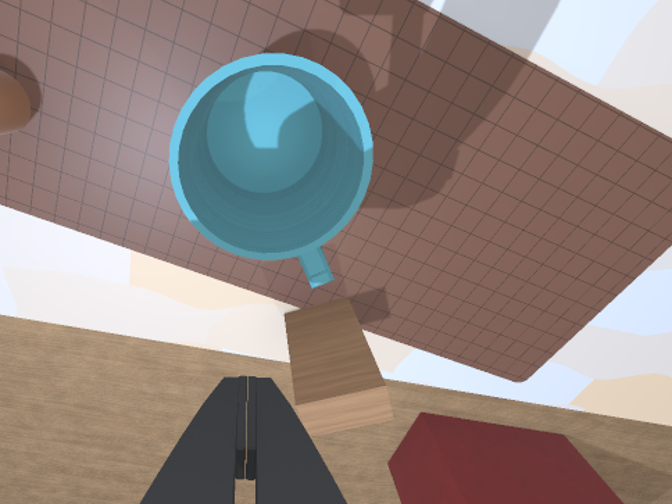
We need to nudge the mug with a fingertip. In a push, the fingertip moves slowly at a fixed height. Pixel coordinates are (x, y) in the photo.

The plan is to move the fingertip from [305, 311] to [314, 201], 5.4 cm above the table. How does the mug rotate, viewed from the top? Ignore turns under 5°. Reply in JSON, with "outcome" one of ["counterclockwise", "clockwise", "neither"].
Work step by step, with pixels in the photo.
In the photo, it goes mostly up.
The center of mass is at [270, 157]. Projected to the push's height, it's at [272, 162].
The push's line passes right of the center of mass.
Pushing up, right of the center of mass, turns it counterclockwise.
Answer: {"outcome": "counterclockwise"}
